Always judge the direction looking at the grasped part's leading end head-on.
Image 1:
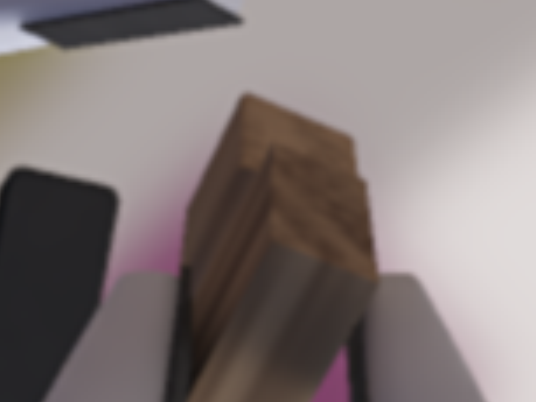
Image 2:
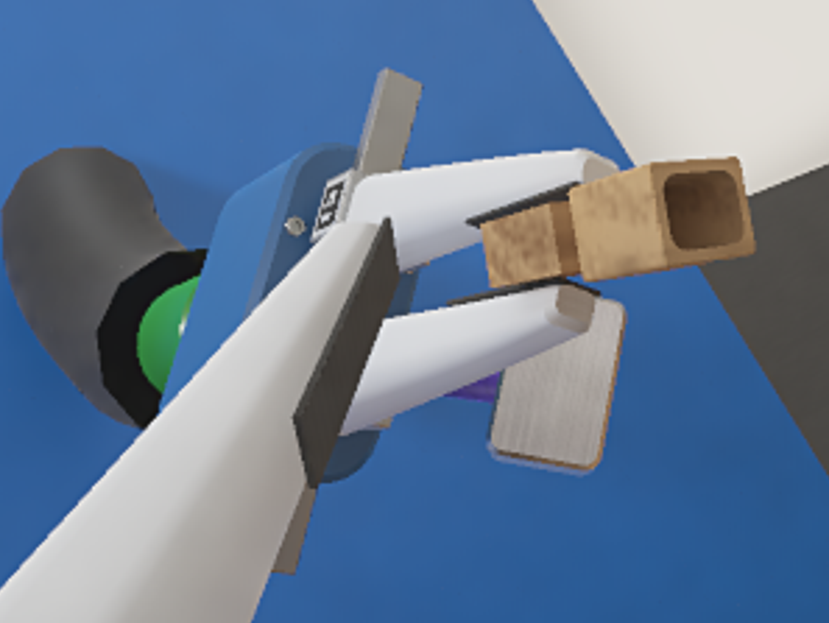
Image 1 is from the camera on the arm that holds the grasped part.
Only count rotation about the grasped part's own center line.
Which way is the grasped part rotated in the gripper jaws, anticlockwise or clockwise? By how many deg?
25° anticlockwise
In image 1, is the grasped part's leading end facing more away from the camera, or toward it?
away
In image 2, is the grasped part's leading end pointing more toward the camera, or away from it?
toward
